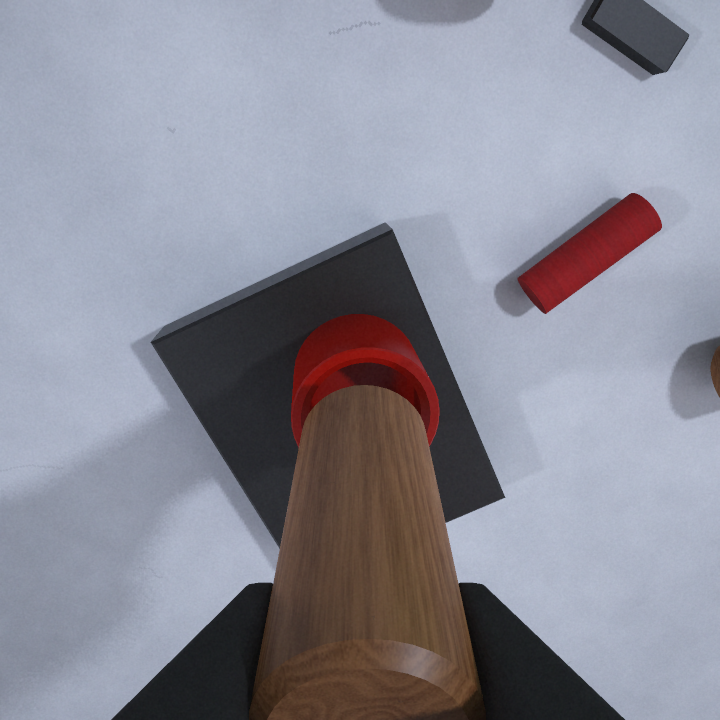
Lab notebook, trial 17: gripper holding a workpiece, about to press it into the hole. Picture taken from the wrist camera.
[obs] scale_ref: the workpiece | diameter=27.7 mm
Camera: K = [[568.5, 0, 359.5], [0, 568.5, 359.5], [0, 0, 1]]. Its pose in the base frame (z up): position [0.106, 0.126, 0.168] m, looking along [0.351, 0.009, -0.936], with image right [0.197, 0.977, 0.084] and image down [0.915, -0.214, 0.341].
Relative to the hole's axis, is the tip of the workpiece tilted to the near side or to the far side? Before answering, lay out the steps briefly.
Tip at (363, 437)
50 mm back along its center line: (366, 614)
If it were straight, that would be at (395, 601)
The difference has a component of 7.9 px to the far side
At about 5.49 px/mm, that's 7.9 / 5.49 = 1.4 mm
Its back end leans asin(1.4 / 50) = 2° that way, so its tip points to the near side
Answer: Near side
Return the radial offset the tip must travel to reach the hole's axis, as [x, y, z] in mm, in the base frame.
[2.0, 1.4, 0.0]
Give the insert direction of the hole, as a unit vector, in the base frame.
[0.00, 0.00, -1.00]
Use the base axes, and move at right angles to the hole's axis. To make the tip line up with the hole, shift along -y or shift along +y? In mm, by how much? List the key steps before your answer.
Move right ≈ 1.4 mm, along [0.02, 1.00, 0.00]
Move to the far side ≈ 2.0 mm, along [1.00, -0.02, 0.00]
y: 1.4 × 1.0 + 2.0 × -0.02 = 1.4 mm
Answer: 1.4 mm +y
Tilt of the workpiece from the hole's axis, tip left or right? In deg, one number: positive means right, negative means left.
5
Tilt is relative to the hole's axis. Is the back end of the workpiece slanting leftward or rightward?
It slants leftward.
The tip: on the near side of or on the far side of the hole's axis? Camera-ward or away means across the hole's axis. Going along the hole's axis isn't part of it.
Near side
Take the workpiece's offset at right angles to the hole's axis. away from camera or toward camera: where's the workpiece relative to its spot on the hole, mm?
toward camera, 2.0 mm
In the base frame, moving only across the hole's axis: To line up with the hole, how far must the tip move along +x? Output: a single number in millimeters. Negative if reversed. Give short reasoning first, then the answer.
Move right ≈ 1.4 mm, along [0.02, 1.00, 0.00]
Move to the far side ≈ 2.0 mm, along [1.00, -0.02, 0.00]
x: 1.4 × 0.02 + 2.0 × 1.0 = 2.0 mm
Answer: 2.0
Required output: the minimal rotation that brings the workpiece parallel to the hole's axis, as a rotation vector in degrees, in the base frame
[-5, -2, 0]
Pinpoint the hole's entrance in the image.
(366, 418)
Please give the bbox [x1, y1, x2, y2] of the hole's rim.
[309, 365, 422, 468]
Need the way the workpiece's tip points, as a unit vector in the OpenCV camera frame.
[0.00, -0.38, 0.92]
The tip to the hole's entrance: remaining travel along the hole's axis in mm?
12.8 mm
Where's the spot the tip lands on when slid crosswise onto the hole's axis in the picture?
(371, 443)
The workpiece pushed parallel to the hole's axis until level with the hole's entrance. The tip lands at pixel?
(359, 412)
